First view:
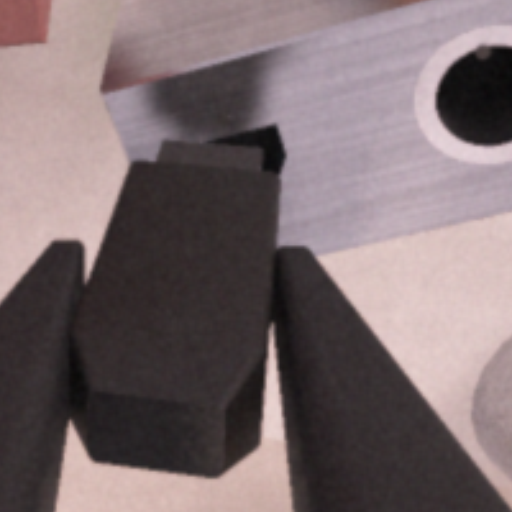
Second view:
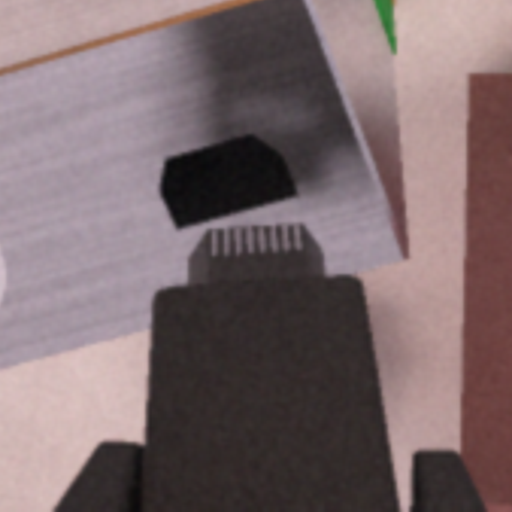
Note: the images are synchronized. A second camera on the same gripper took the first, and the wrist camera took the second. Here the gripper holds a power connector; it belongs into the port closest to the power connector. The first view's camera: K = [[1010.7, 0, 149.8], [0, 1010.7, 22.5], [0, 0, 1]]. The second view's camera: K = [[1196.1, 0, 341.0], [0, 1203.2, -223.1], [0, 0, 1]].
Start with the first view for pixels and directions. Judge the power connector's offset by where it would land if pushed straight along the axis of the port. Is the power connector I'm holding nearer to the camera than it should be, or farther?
It's nearer than it should be.
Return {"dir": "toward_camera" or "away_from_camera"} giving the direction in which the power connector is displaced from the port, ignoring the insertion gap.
{"dir": "toward_camera"}
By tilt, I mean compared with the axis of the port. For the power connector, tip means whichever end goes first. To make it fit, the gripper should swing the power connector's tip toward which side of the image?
Left
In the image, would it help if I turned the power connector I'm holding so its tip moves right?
No
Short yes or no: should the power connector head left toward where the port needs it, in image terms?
No
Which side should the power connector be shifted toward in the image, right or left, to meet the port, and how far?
Right, 3.8 mm
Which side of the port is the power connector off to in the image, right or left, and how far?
Left, 3.8 mm
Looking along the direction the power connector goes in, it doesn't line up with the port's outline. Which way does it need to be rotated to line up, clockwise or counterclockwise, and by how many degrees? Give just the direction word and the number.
counterclockwise 19
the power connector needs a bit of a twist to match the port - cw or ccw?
ccw
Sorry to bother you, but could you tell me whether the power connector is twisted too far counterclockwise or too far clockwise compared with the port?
Clockwise
